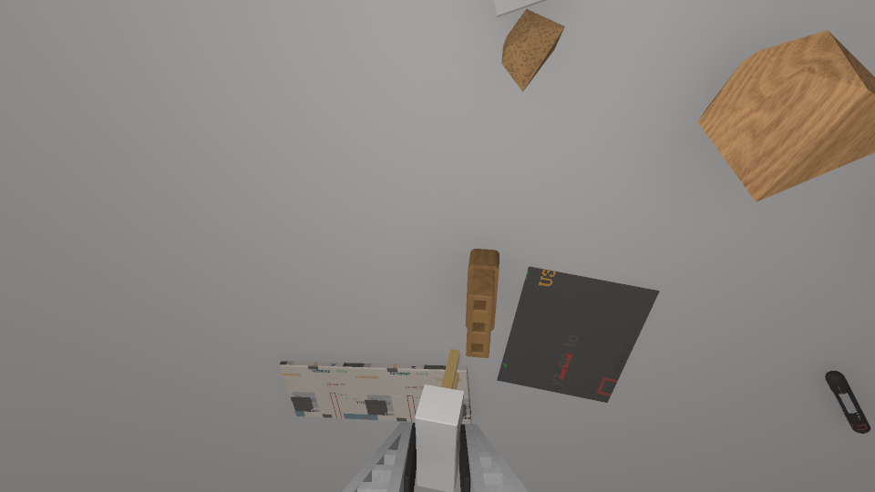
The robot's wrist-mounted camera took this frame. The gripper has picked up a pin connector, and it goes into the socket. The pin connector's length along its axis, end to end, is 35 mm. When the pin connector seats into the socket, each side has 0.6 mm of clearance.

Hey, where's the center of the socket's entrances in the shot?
(479, 328)
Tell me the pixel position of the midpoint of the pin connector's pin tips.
(454, 375)
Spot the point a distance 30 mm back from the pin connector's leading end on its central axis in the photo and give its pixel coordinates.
(438, 444)
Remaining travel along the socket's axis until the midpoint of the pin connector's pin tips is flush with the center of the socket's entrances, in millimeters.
30.6 mm
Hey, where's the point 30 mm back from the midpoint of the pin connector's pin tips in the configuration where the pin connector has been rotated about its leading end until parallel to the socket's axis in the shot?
(444, 442)
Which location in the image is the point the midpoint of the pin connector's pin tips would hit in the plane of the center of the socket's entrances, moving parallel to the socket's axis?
(461, 325)
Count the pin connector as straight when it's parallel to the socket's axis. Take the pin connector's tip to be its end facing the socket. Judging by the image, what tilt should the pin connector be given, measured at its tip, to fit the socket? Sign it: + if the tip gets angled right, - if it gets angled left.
-4°
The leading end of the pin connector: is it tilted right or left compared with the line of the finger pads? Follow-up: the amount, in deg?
right, 11°
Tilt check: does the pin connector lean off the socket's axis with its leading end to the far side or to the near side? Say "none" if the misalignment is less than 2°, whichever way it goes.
near side
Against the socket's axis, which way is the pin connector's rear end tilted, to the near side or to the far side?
far side
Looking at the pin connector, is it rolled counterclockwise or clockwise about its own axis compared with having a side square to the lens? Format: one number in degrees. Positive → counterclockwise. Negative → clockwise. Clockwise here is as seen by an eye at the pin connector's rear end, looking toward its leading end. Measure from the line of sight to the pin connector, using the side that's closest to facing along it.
7
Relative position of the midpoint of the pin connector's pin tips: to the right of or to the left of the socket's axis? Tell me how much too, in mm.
left, 8.0 mm
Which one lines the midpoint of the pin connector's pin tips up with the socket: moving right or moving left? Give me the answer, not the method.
right
